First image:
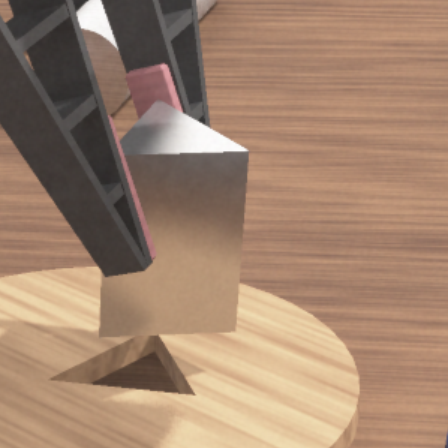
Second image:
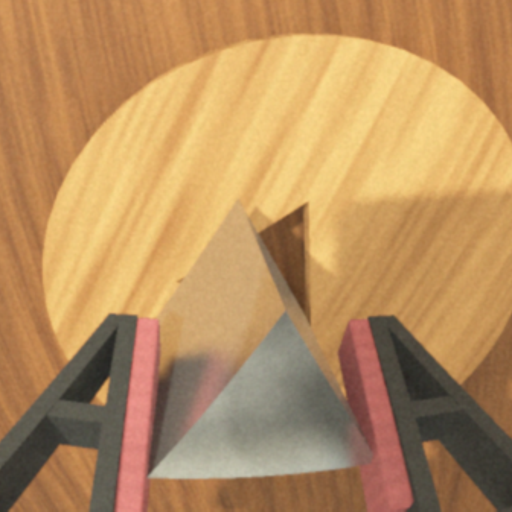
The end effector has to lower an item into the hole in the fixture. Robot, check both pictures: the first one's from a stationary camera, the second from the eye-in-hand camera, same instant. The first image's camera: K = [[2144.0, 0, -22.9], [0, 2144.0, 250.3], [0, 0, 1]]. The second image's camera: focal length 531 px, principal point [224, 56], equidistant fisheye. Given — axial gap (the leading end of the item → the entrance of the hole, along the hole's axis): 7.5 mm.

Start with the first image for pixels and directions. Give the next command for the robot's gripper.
Swing the item's rear end 4° left and 4° away from the camera, pivoting on its leading end. Turn it 23° clockwise, as seen from its rear end. Move the item 5 mm left and 4 mm towards the camera. Then slide it straight in.
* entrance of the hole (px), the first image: [132, 366]
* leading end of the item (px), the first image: [161, 314]
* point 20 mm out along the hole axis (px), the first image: [128, 256]
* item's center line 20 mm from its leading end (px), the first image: [167, 206]
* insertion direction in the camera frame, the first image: [0.06, 0.90, 0.42]
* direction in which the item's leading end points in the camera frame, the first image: [0.00, 0.87, 0.50]
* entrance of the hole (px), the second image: [265, 274]
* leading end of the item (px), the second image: [233, 281]
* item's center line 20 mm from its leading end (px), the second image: [253, 355]
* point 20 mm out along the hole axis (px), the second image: [283, 350]
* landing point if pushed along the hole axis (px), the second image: [231, 257]
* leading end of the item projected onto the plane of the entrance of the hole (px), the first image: [162, 354]
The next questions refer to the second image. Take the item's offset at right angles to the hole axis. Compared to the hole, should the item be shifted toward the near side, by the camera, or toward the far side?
Toward the far side, 4 mm.
